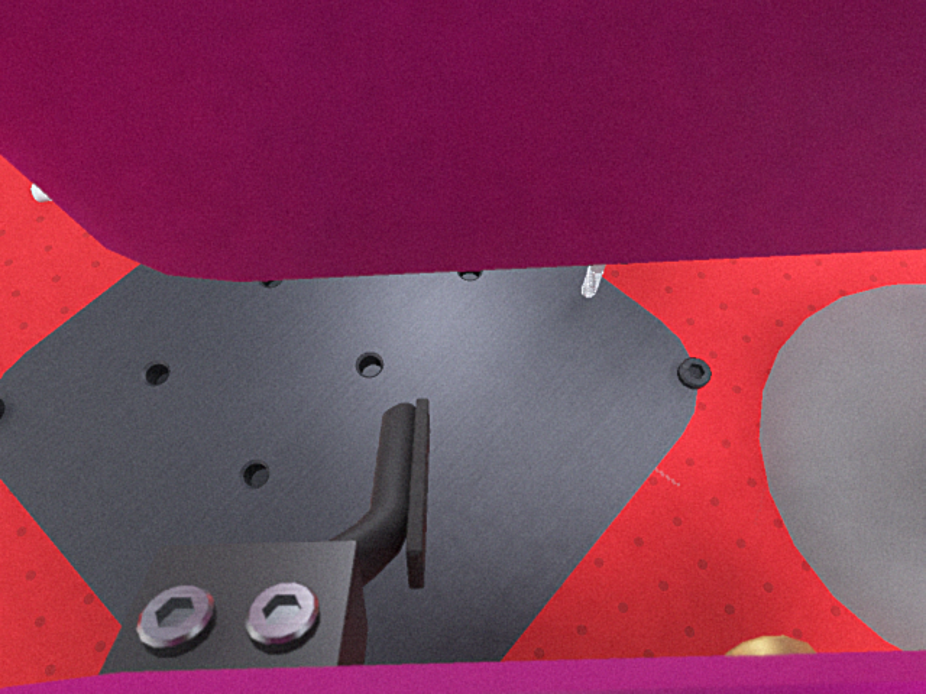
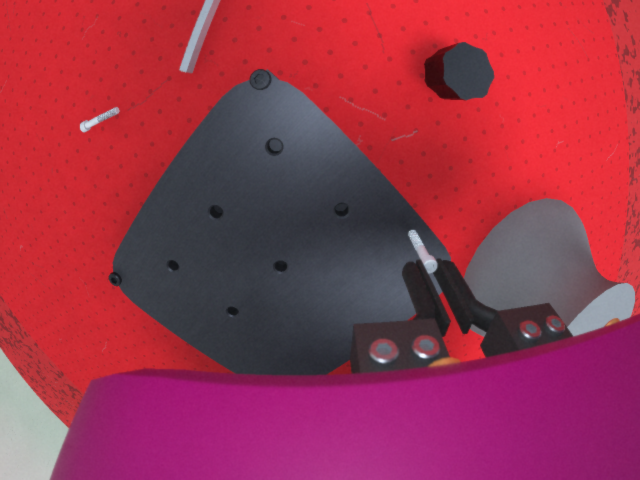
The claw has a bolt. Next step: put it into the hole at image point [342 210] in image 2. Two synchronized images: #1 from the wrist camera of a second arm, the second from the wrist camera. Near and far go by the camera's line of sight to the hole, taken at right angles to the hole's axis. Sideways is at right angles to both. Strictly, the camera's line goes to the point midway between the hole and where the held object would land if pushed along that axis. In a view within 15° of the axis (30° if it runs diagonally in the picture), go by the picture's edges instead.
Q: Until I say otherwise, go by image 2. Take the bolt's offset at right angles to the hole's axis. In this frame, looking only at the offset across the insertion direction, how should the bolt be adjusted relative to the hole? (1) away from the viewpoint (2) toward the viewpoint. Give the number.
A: 2

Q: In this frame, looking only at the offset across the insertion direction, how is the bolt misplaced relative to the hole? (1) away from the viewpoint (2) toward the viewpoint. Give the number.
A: 1

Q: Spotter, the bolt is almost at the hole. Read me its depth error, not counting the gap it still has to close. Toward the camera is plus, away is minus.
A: -18.2 mm

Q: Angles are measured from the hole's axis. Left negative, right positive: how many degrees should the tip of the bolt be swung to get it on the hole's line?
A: -3°

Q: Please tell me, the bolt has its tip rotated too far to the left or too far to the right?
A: Too far to the right.

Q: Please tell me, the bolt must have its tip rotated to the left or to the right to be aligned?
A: To the left.

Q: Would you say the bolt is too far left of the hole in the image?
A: No

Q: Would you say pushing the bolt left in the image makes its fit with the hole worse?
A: No

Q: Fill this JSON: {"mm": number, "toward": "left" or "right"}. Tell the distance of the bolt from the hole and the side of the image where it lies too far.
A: {"mm": 17.3, "toward": "right"}
